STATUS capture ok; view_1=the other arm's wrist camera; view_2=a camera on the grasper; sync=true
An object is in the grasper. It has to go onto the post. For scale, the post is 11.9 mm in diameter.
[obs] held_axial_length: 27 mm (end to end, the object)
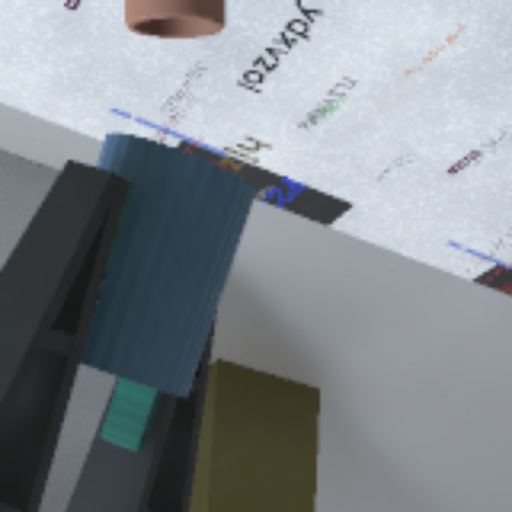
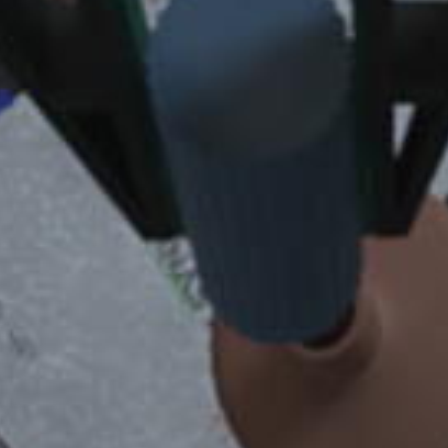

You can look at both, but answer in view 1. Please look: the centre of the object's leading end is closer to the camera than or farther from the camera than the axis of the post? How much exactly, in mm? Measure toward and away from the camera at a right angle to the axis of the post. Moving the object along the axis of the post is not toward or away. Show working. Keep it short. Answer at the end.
View 1: leading end at (182, 164), post at (175, 27)
View 2: leading end at (280, 264), post at (319, 308)
Let g be the gap along the axis, d the offset away from view 1's camera, and s the offset to the right in view 1
s ≈ 0.2 mm
In view 1 it looks 15.3 mm out along the axis: 0.98 g + 0.21 d = 15.3
In view 2 it looks 6.1 mm out along the axis: 0.41 g + 0.86 d - 0.31 s = 6.1
Solving: g = 15.7 mm, d = -0.3 mm
Answer: Closer, 0.3 mm
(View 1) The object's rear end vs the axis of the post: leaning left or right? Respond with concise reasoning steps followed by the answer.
Leading end at (182, 164)
20 mm back along its center line: (130, 321)
If it were straight, that would be at (187, 330)
The difference has a component of 56.2 px left
At about 8.07 px/mm, that's 56.2 / 8.07 = 7.0 mm
Its rear end leans asin(7.0 / 20) = 20° that way, so its leading end points right
Answer: Left
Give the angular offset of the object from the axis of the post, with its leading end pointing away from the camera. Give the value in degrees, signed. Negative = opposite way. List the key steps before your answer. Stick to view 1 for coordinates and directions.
If it were straight, the object would be seen about 84° from end-on
It's seen about 81° from end-on
Its rear end leans 84 - 81 = 3° closer to the camera, so its leading end points farther from the camera
Answer: 3
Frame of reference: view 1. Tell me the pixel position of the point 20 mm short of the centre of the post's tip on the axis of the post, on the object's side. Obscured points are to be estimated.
(181, 201)
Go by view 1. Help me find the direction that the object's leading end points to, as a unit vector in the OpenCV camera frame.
[0.33, -0.94, -0.10]
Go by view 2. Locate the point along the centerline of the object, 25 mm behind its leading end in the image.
(251, 76)
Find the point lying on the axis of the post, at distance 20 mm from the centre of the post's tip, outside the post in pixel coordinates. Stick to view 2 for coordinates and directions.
(266, 246)
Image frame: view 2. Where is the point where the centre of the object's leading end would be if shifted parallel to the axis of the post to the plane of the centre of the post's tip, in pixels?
(320, 311)
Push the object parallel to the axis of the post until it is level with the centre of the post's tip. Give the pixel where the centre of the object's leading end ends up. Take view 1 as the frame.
(177, 27)
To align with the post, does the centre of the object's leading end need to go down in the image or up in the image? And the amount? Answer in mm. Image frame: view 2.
Up, 0.4 mm
